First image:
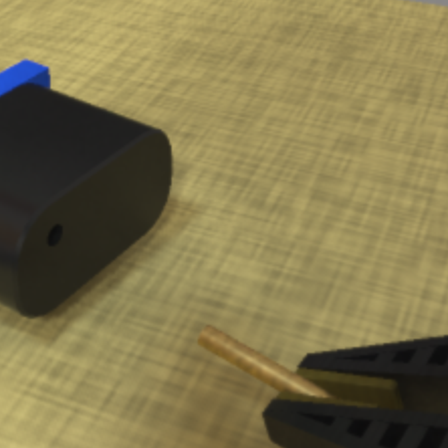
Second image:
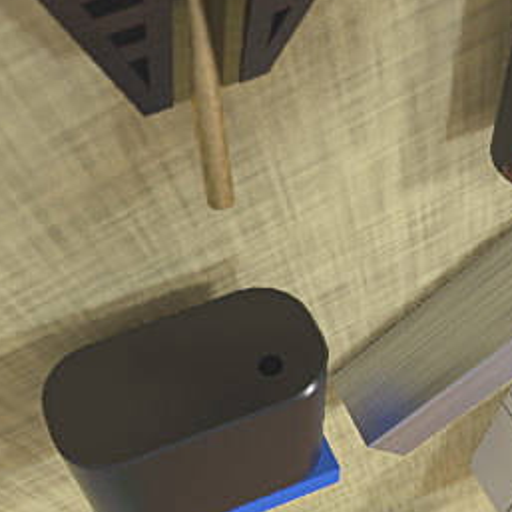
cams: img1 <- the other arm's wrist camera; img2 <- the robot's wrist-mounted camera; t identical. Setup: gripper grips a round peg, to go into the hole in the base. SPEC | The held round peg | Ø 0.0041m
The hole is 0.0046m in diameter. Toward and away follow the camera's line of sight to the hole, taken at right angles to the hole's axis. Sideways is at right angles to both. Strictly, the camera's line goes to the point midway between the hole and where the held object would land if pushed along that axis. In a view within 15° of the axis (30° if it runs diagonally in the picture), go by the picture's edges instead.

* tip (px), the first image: [204, 334]
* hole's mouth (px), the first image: [55, 235]
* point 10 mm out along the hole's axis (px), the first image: [96, 254]
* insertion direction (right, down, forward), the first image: [-0.82, -0.28, 0.49]
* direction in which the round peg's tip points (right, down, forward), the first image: [-0.82, -0.37, 0.44]
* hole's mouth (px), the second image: [270, 365]
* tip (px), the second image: [220, 200]
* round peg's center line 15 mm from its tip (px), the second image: [207, 110]
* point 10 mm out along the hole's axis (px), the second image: [268, 333]
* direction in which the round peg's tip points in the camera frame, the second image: [0.09, 0.54, 0.83]
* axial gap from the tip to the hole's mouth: 32.6 mm
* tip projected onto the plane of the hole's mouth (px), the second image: [235, 328]
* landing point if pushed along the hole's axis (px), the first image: [66, 268]

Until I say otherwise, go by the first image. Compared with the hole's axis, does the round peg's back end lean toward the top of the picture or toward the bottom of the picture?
down

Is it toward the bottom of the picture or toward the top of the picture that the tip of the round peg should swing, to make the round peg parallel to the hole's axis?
down

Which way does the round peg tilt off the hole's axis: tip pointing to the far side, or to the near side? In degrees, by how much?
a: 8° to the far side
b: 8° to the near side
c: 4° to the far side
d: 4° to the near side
d

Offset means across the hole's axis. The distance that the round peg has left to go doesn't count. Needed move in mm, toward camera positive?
8.9 mm

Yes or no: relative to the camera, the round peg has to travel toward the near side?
Yes

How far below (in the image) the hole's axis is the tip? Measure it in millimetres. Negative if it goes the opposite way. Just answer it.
4.7

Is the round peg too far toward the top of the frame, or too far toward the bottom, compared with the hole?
Too far toward the bottom

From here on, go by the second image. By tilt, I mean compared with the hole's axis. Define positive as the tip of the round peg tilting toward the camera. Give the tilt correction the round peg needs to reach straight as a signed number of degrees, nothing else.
-5

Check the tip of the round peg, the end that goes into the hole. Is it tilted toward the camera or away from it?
Toward the camera
